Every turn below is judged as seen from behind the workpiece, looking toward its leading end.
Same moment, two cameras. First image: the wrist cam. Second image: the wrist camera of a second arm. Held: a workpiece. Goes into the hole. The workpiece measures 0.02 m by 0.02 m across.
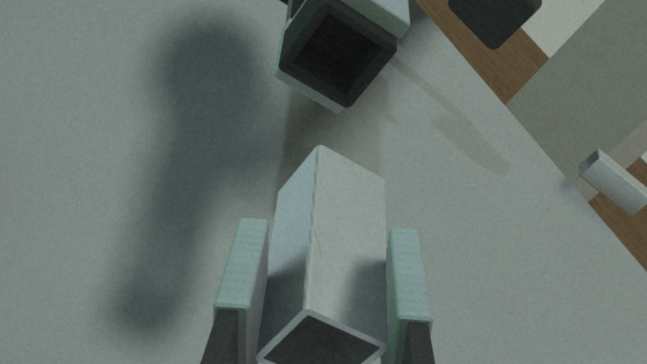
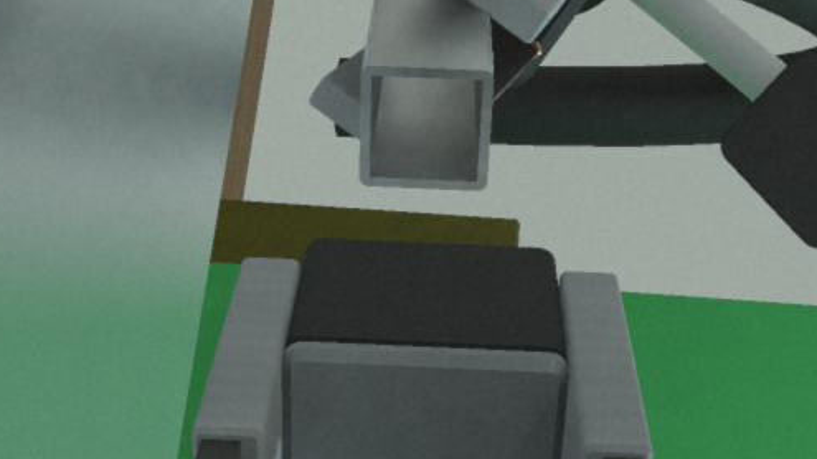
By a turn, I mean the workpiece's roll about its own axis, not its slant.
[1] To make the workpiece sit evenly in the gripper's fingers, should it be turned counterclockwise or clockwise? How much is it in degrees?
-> counterclockwise, 30.7 deg
